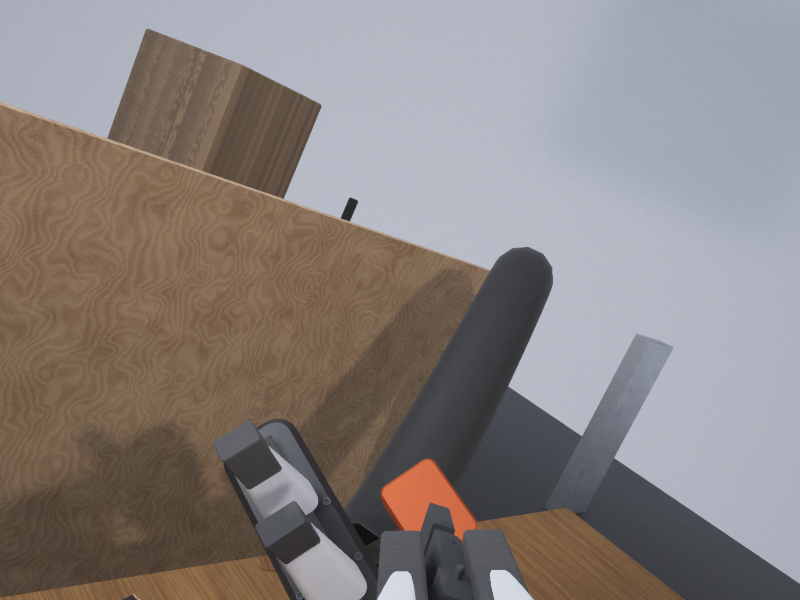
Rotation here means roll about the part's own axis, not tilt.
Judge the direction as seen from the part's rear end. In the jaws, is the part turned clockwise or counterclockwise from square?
Clockwise
